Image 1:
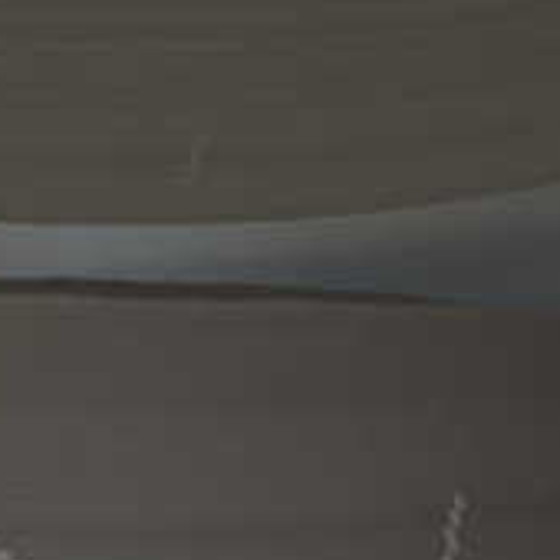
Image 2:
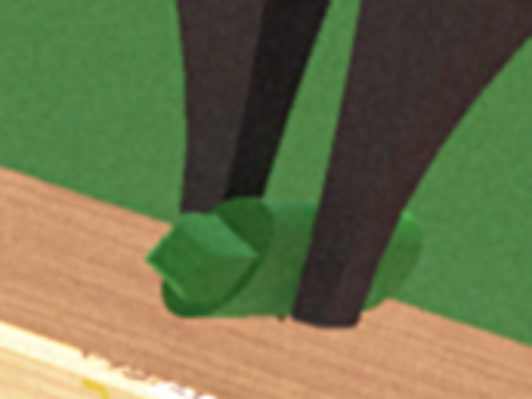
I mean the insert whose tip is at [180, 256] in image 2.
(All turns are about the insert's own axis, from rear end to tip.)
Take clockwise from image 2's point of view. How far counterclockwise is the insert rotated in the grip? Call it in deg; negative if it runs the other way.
-27
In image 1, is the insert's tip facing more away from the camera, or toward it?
away
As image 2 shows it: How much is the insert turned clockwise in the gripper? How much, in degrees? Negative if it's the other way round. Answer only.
27
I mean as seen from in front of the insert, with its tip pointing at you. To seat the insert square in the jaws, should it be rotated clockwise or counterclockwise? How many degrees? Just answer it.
27° counterclockwise
